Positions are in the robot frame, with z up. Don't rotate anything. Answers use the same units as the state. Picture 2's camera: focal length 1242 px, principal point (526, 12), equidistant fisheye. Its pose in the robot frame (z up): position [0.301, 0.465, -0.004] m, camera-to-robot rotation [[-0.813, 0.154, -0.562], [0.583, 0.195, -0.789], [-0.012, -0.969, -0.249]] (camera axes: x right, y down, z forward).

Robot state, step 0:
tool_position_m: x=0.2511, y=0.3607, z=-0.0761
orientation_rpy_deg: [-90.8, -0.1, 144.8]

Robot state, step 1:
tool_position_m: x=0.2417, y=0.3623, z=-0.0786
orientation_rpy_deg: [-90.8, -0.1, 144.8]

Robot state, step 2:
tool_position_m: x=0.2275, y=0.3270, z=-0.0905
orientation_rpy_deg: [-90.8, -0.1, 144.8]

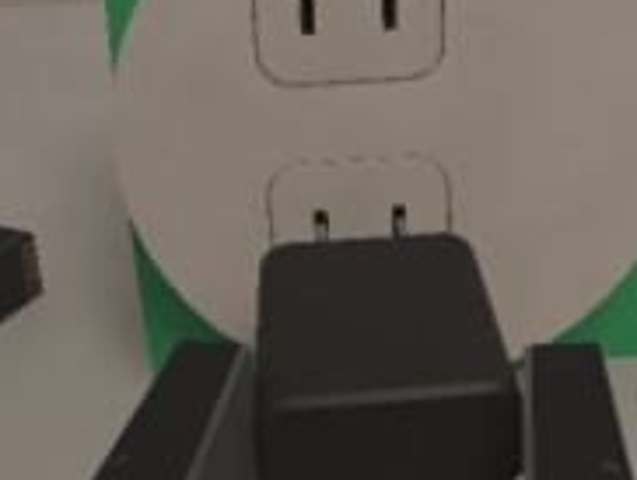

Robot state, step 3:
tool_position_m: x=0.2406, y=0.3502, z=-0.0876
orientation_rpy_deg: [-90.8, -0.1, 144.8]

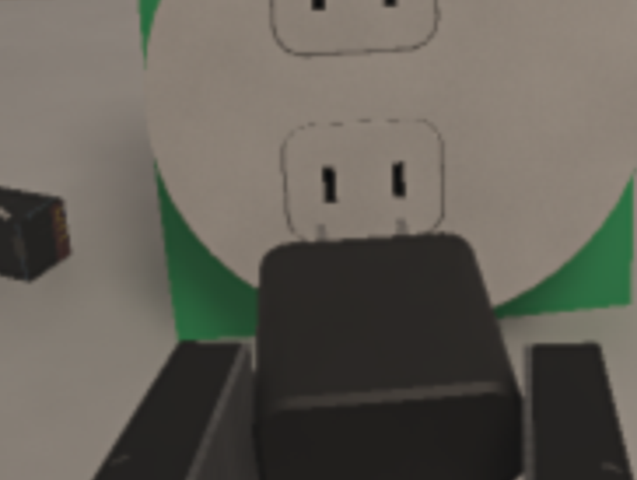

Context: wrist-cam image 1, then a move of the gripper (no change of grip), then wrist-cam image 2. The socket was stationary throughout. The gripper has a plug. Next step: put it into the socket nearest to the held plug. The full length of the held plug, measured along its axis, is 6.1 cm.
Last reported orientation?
[-90.8, -0.1, 144.8]

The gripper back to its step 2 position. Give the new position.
x=0.2275, y=0.3270, z=-0.0905

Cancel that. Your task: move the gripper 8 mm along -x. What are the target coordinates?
x=0.2326, y=0.3502, z=-0.0876
